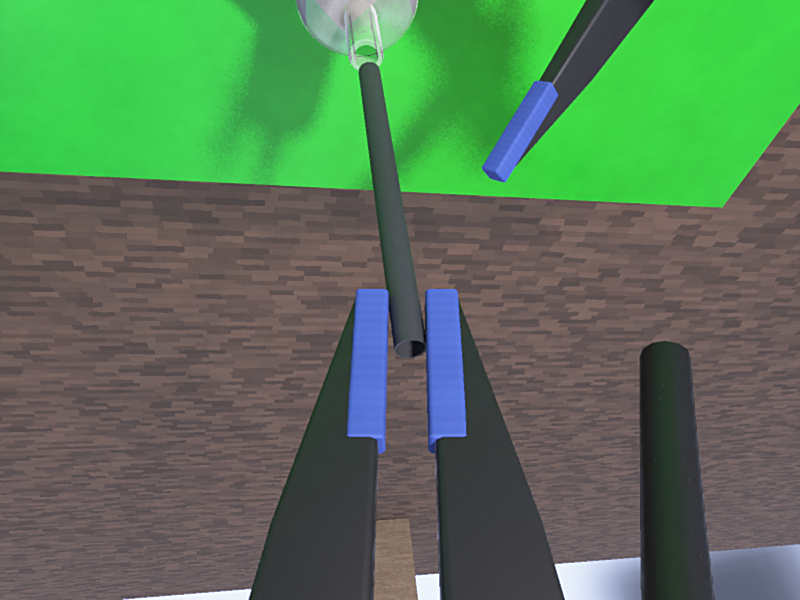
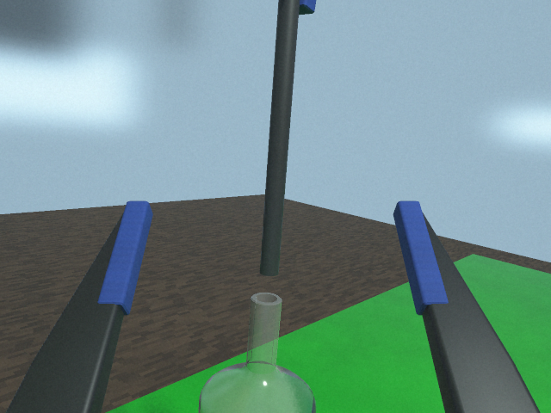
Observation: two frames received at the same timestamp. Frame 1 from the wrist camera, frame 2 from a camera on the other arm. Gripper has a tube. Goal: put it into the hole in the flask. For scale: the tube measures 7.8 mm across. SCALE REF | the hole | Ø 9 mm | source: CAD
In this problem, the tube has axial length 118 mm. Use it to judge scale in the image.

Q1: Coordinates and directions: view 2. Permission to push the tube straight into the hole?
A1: Yes. It's lined up and straight, so push it straight in.

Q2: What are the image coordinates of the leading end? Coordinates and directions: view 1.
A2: [369, 72]

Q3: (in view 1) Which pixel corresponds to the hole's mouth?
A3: [366, 56]

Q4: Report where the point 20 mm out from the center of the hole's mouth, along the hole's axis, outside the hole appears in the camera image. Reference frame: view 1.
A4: [370, 86]

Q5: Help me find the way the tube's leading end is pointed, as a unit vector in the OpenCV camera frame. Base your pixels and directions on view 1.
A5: [-0.12, -0.78, 0.62]

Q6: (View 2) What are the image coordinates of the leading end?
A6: [269, 272]

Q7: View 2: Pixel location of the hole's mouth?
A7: [266, 298]

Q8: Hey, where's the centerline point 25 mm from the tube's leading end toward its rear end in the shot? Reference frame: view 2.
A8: [273, 213]

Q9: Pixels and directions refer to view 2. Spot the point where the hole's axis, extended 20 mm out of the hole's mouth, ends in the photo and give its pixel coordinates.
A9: [270, 252]

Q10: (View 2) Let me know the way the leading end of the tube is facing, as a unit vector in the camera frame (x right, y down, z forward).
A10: [-0.07, 0.98, 0.19]

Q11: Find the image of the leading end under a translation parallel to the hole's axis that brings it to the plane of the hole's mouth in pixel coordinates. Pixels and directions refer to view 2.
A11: [266, 298]

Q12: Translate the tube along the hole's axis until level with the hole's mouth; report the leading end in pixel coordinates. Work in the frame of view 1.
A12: [366, 55]
